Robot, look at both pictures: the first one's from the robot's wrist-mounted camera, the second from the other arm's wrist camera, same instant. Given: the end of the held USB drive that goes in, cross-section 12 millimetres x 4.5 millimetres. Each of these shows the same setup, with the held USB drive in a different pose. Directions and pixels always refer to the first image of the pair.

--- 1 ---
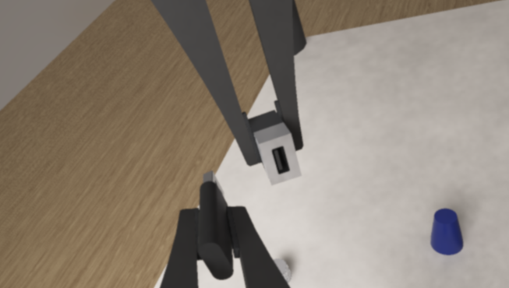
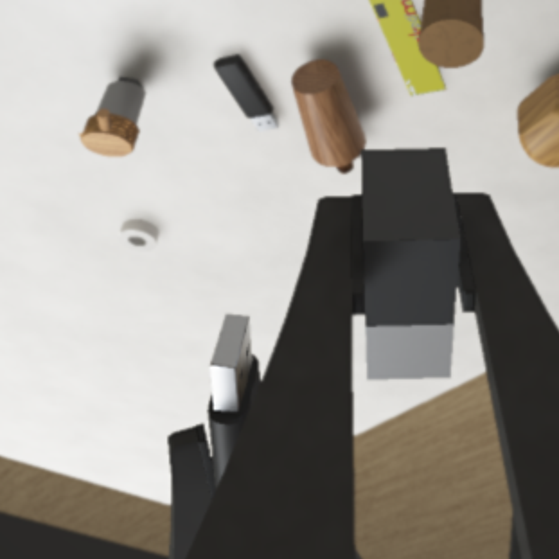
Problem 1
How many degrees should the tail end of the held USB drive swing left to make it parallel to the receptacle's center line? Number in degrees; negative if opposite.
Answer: -3

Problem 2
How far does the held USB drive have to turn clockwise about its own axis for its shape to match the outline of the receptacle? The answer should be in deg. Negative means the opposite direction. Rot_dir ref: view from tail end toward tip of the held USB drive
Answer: 7

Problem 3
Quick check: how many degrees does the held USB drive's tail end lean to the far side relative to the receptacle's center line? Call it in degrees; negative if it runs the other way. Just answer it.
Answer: -1

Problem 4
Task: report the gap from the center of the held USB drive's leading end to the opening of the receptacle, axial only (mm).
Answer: 1.1

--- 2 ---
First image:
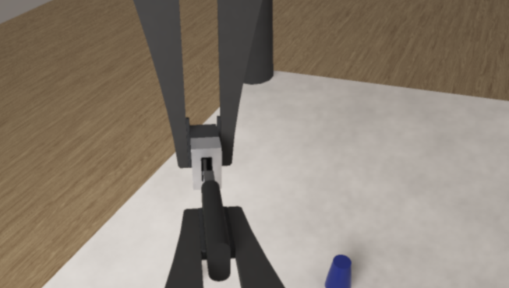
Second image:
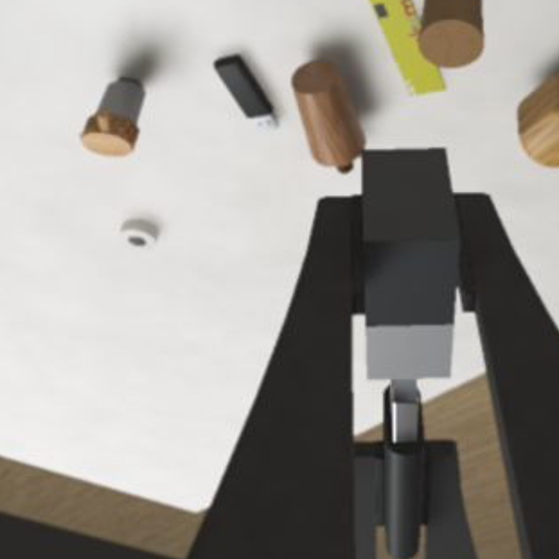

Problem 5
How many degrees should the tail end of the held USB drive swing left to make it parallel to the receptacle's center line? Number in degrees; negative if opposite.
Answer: 0

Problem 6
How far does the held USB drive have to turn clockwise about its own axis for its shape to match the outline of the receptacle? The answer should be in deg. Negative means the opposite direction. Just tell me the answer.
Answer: 0

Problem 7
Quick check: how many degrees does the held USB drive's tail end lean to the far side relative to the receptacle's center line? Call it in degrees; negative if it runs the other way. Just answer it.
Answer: 0

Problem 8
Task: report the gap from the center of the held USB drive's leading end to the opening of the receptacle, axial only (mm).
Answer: 12.5
